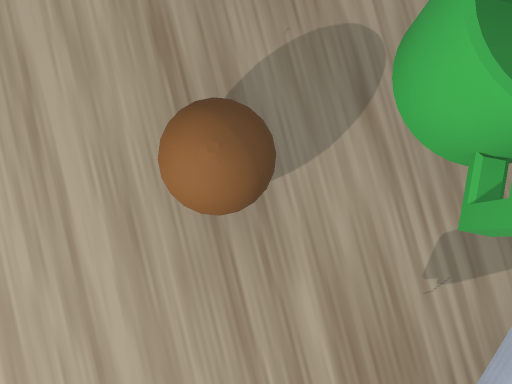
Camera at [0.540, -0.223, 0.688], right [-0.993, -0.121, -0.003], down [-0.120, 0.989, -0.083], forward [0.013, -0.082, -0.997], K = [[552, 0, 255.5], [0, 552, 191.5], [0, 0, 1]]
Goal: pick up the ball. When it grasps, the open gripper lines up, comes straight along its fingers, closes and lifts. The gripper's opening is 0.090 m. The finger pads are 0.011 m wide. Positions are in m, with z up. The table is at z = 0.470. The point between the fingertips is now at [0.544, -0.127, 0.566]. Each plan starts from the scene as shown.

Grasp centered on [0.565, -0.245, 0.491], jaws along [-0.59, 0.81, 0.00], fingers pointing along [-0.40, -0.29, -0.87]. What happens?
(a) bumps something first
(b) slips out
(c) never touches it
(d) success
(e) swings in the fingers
d

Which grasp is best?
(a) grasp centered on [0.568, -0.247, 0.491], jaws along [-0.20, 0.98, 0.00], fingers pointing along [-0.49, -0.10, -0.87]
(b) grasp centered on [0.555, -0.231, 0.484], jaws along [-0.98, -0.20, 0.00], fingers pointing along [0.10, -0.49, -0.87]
(a)

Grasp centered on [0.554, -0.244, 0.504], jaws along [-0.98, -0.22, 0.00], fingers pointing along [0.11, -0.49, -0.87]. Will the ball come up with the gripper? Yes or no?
No

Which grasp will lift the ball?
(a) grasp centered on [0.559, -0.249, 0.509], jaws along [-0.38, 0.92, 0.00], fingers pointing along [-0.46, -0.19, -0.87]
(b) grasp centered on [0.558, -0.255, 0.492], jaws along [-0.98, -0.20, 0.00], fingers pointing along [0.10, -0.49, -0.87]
(b)

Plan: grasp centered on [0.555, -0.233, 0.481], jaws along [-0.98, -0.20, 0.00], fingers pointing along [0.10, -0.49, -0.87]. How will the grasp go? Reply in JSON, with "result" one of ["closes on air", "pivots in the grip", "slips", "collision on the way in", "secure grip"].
{"result": "slips"}

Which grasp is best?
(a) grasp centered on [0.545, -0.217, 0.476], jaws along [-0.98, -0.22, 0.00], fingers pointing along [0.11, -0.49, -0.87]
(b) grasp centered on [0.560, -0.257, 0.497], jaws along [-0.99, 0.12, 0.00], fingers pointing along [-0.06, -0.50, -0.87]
(b)
